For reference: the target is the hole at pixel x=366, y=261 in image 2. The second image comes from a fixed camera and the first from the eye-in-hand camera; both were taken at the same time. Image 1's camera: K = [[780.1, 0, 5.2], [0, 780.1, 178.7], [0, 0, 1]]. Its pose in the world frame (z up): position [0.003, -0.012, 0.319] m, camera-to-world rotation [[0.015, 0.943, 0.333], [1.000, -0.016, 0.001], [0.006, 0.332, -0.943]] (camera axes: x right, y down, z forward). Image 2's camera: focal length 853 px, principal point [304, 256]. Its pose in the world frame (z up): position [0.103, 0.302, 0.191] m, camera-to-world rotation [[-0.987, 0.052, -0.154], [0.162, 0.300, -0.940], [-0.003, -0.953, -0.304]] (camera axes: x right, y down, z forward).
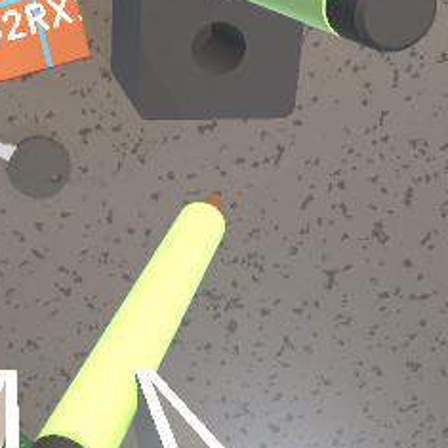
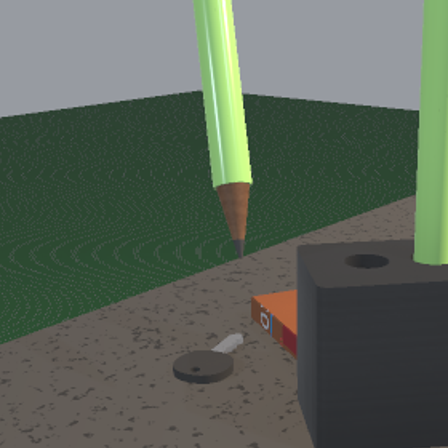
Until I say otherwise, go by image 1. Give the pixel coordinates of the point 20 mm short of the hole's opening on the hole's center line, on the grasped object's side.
[239, 63]

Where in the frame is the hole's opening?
[218, 49]

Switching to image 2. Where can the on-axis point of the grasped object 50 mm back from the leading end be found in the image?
[223, 103]

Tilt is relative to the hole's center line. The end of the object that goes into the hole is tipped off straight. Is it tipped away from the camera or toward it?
toward

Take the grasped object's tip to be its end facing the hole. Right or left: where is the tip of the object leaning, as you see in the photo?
right

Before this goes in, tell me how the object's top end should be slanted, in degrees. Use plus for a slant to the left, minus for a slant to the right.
-7°

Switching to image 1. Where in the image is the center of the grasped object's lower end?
[218, 192]

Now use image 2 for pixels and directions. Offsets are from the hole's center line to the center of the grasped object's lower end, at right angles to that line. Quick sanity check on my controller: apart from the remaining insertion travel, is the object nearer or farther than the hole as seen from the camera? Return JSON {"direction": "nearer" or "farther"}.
{"direction": "nearer"}

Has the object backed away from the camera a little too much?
No

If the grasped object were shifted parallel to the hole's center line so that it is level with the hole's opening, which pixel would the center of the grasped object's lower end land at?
[241, 270]

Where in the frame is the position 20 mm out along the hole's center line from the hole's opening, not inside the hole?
[367, 200]

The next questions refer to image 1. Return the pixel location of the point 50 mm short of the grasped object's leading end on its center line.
[175, 270]

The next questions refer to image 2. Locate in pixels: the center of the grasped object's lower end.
[240, 258]

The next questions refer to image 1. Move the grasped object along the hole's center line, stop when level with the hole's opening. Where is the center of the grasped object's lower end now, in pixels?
[215, 188]

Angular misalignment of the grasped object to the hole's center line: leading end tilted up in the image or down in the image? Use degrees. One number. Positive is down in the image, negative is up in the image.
-3

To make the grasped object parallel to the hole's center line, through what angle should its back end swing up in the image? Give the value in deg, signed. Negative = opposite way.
3
